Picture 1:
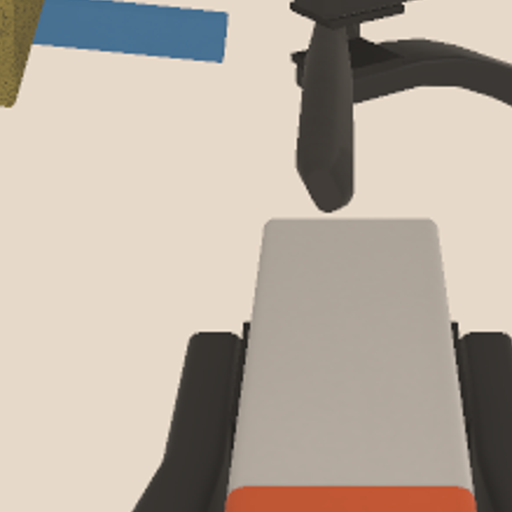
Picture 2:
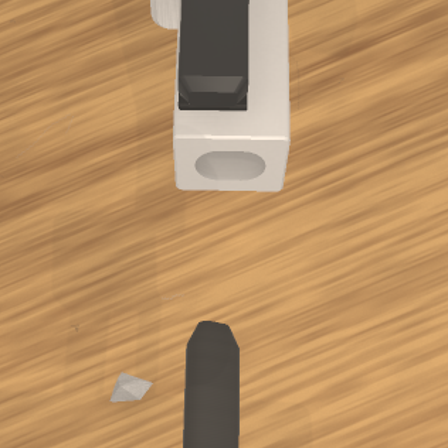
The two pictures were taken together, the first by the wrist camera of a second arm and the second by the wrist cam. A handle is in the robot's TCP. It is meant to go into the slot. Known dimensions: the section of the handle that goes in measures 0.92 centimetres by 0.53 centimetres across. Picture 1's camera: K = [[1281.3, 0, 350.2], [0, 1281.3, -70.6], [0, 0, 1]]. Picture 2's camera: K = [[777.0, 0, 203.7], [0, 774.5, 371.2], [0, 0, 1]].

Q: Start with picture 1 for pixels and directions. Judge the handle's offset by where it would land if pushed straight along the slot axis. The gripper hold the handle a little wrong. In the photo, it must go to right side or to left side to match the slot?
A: Right side
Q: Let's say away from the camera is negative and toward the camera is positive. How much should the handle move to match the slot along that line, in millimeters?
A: +2 mm
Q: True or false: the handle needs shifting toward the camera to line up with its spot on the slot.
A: True
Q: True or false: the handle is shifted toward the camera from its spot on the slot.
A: False
